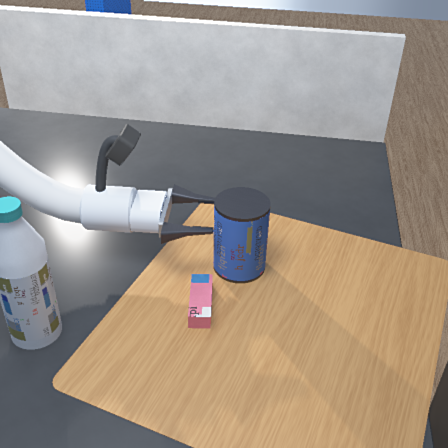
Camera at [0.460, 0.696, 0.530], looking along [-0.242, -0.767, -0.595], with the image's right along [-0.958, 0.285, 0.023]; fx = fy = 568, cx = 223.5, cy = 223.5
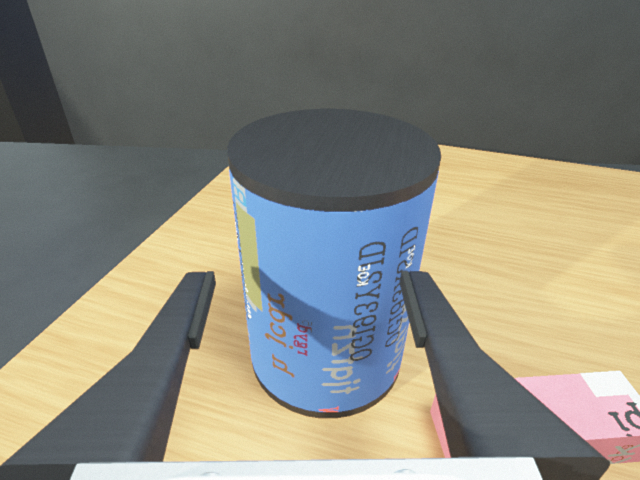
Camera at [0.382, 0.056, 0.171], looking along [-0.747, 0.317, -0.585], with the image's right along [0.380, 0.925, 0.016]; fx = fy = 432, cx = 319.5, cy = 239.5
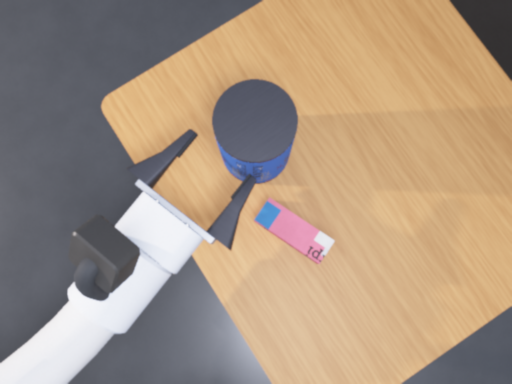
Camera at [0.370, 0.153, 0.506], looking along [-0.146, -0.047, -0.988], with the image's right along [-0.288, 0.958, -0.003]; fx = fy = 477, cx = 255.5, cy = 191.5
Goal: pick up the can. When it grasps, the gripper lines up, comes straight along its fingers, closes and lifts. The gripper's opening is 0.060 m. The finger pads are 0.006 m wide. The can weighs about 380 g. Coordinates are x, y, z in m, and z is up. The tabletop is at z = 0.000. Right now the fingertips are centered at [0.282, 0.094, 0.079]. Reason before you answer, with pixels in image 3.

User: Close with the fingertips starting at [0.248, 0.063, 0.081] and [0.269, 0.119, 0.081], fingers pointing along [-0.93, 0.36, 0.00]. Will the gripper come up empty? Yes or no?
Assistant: Open fingertips: [202, 109] and [253, 148]
Their height above the table: 0.081 m
Way in: a finger hits the can at [239, 166].
Answer: Yes
